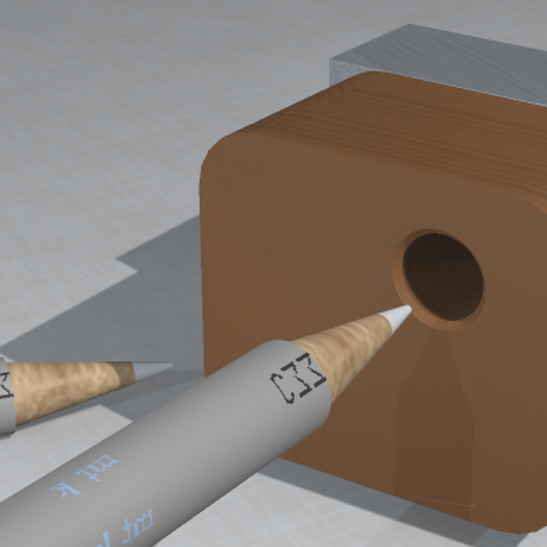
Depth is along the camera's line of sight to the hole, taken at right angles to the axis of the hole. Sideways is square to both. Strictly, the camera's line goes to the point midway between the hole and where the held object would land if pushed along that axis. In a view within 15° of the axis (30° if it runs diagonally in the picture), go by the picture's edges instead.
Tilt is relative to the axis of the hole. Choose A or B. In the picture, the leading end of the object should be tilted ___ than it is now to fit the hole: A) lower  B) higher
B
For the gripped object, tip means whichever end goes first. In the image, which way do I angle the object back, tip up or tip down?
Tip up
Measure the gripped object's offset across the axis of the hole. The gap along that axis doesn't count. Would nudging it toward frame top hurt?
No
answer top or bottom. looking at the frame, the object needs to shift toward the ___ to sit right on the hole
top
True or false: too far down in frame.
True
